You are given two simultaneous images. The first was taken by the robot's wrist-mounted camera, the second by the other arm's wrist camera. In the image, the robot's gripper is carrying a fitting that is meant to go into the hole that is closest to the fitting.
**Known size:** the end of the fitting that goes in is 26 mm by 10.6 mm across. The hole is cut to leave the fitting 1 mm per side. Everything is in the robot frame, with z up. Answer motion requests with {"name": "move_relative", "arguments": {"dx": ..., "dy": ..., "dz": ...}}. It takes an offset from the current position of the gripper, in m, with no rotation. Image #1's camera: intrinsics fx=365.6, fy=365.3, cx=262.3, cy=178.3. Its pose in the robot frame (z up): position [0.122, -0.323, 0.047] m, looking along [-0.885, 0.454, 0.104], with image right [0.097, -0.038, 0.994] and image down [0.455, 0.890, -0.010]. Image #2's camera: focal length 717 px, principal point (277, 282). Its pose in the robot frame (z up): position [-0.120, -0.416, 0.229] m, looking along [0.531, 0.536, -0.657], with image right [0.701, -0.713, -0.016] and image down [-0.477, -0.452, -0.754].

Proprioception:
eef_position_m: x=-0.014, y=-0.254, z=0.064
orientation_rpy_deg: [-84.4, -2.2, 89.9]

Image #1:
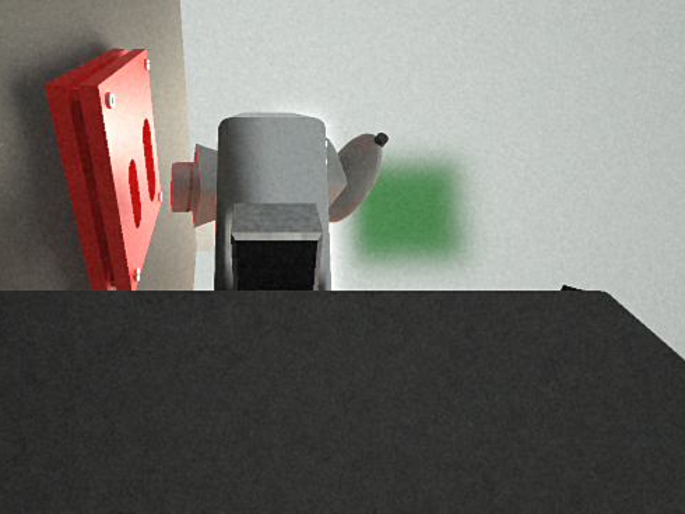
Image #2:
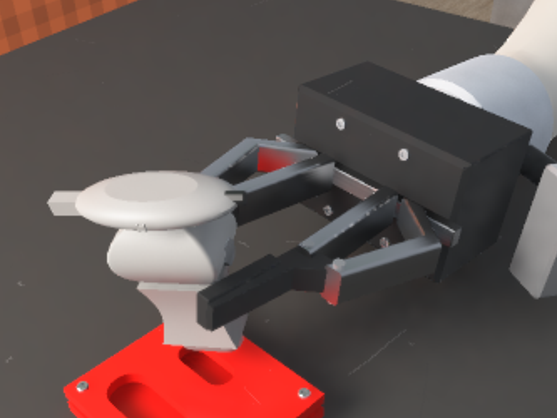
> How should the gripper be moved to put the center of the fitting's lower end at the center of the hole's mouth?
{"name": "move_relative", "arguments": {"dx": -0.002, "dy": 0.003, "dz": -0.014}}
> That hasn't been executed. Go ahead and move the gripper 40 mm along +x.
{"name": "move_relative", "arguments": {"dx": 0.040, "dy": 0.000, "dz": 0.000}}
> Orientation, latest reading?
[-84.4, -2.2, 89.9]
